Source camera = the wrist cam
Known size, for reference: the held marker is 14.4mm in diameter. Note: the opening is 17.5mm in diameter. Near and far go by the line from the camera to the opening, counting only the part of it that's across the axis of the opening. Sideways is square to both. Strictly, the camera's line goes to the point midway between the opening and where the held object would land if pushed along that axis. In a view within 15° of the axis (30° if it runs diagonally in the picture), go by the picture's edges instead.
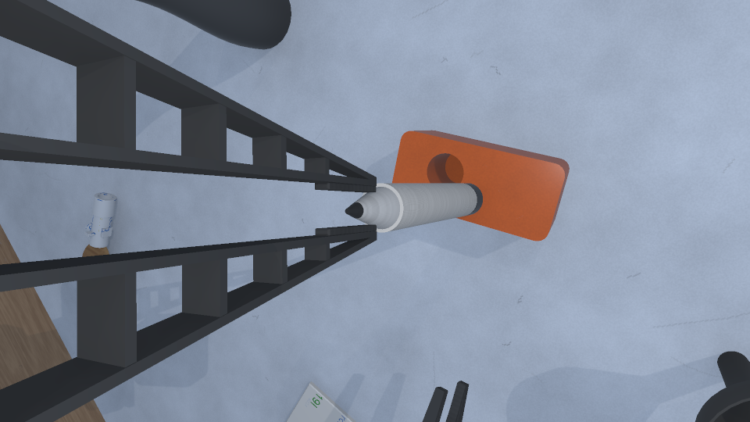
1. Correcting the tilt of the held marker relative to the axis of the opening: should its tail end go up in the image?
No
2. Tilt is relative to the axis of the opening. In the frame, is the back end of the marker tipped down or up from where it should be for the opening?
up
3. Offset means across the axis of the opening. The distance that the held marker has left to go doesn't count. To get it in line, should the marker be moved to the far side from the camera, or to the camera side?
To the far side from the camera, 5.6 mm.
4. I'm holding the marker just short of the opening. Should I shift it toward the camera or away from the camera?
I should shift it away from the camera.
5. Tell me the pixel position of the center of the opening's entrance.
(444, 172)
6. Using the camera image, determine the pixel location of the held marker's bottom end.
(467, 199)
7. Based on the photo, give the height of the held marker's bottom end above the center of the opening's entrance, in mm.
2.0
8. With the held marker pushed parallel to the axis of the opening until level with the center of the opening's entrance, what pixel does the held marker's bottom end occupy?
(468, 198)
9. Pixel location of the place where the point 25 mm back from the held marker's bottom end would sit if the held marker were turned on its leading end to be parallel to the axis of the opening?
(452, 207)
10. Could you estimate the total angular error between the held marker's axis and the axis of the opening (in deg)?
6.8
